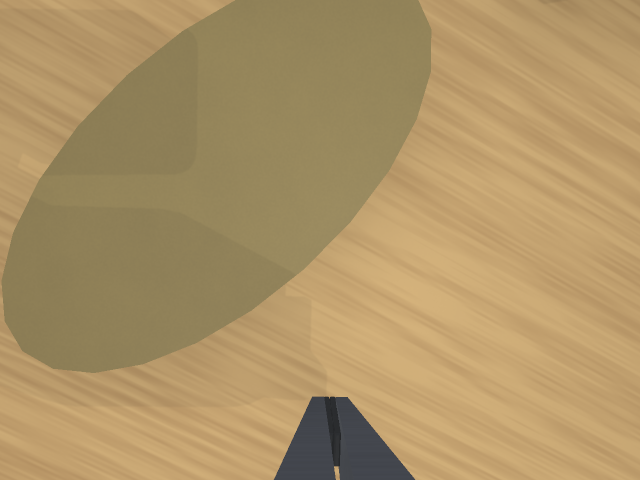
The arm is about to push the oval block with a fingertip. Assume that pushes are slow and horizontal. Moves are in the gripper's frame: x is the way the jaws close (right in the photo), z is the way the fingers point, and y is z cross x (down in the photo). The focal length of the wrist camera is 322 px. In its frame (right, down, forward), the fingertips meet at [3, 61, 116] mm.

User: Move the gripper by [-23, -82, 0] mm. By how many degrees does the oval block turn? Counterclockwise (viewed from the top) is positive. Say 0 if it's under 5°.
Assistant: 15
